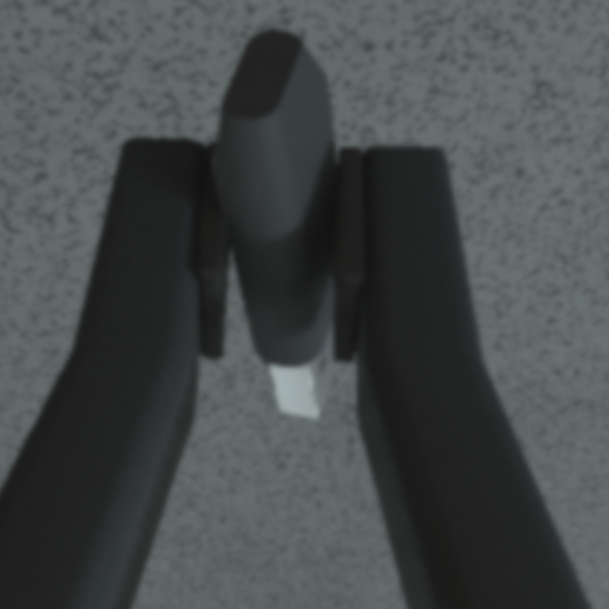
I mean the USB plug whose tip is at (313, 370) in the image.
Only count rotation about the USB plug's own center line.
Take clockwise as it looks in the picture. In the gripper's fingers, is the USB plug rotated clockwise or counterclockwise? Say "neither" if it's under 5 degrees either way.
Clockwise
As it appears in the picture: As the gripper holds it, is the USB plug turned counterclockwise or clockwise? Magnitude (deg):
Clockwise, 15.2 degrees
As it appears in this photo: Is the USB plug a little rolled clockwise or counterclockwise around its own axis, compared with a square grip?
Clockwise
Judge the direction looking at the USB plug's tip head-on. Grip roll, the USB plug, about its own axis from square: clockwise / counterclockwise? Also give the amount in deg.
Counterclockwise, 15.2 degrees
